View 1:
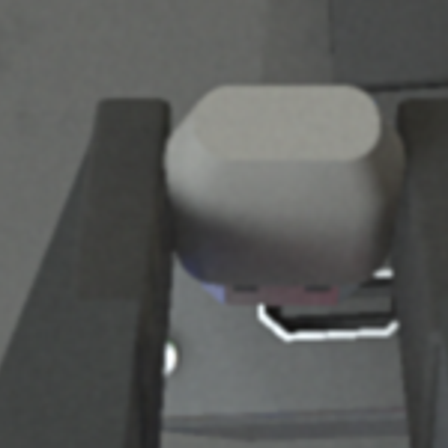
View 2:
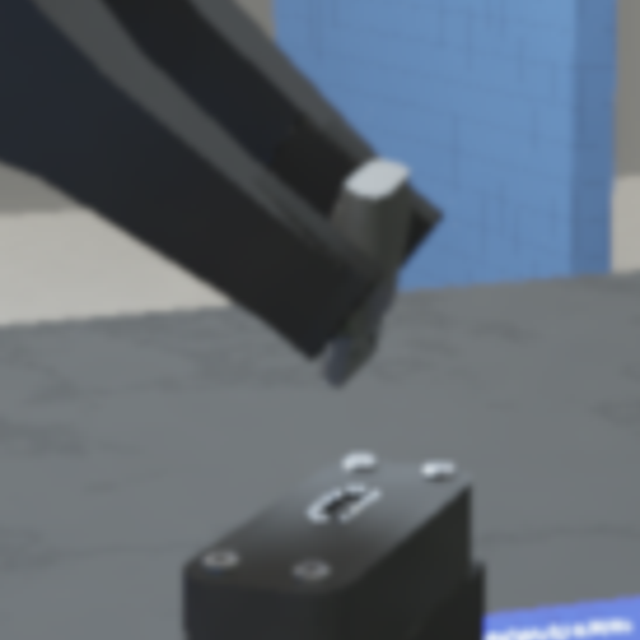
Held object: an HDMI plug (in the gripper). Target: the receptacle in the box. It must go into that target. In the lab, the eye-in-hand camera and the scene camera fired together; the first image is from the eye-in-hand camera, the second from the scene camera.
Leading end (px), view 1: (280, 281)
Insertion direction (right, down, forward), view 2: [-0.02, 0.98, 0.21]
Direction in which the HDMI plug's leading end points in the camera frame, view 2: [-0.19, 0.87, 0.44]
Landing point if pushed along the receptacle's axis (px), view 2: (345, 500)
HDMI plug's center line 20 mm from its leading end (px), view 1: (284, 186)
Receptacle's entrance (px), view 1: (335, 305)
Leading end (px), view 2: (345, 366)
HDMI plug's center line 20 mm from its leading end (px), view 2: (366, 247)
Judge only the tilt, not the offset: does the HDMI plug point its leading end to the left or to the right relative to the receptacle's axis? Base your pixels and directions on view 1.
Left
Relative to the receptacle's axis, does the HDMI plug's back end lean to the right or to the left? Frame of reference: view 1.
Right
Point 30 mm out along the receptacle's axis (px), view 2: (340, 309)
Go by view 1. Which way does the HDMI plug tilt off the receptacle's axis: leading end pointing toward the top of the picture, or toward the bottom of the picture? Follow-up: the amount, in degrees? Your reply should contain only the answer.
14.1 degrees down
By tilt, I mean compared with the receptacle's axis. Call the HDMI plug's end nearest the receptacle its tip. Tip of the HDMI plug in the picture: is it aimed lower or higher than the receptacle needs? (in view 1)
lower
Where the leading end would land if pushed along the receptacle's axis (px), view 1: (317, 306)
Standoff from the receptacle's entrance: 20.9 mm
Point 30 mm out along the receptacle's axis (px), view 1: (282, 267)
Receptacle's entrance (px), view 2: (341, 504)
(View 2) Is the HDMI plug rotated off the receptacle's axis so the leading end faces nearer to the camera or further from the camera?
Further
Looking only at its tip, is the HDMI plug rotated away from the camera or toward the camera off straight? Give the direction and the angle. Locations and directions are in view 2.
Away from the camera, 15.7°
